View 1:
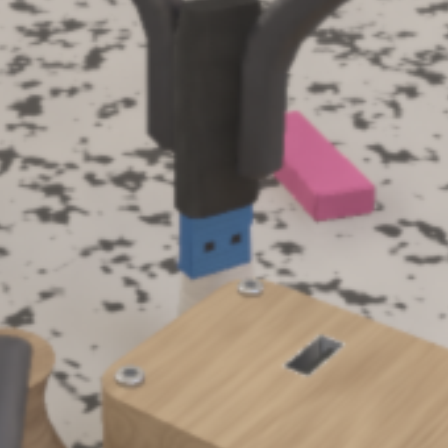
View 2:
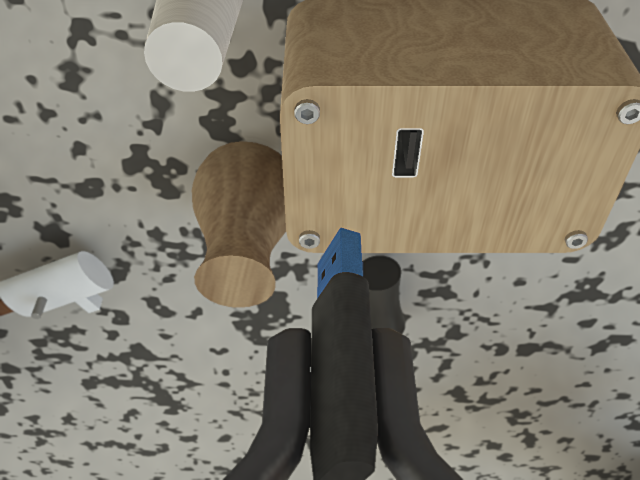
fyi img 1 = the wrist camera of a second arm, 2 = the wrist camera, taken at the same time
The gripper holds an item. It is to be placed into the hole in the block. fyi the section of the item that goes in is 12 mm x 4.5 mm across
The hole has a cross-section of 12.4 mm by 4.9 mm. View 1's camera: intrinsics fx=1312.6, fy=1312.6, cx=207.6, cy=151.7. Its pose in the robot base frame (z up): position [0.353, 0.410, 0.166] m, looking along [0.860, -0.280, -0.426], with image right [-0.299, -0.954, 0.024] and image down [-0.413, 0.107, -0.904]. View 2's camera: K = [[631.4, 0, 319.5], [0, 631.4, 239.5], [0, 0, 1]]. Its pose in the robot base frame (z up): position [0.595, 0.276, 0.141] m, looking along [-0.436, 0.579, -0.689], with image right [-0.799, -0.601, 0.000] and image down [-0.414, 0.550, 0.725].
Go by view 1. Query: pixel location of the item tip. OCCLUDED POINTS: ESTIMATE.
(214, 266)
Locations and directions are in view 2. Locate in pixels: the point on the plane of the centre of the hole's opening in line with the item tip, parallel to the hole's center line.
(336, 190)
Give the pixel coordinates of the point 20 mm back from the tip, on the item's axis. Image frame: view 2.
(340, 329)
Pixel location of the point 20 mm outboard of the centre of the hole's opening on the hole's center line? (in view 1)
(321, 256)
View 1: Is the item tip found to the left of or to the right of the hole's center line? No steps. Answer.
left
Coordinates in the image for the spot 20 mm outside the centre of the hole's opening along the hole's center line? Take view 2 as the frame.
(417, 220)
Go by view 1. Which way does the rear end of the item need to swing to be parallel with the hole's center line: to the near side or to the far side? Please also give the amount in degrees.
0°
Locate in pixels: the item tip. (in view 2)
(338, 248)
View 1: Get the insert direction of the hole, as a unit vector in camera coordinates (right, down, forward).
[-0.02, 0.90, 0.43]
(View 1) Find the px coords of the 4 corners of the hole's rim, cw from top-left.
(283, 366), (320, 335), (344, 344), (307, 376)
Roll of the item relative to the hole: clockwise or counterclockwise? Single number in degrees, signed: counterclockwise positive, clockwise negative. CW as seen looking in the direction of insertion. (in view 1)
-23
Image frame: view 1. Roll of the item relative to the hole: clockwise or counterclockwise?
clockwise
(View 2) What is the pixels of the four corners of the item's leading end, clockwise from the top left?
(340, 226), (361, 232), (336, 268), (316, 263)
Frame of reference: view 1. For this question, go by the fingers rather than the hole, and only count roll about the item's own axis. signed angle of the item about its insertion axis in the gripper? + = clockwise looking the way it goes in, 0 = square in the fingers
+23°
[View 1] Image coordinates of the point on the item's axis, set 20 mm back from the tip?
(217, 160)
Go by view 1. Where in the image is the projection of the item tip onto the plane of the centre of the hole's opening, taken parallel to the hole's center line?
(212, 353)
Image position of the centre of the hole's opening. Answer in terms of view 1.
(314, 355)
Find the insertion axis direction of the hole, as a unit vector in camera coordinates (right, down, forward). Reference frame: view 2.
[0.00, -0.72, 0.69]
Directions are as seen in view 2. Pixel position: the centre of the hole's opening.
(407, 153)
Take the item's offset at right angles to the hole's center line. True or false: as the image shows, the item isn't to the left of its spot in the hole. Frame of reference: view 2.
False
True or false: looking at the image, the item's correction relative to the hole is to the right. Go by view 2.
True
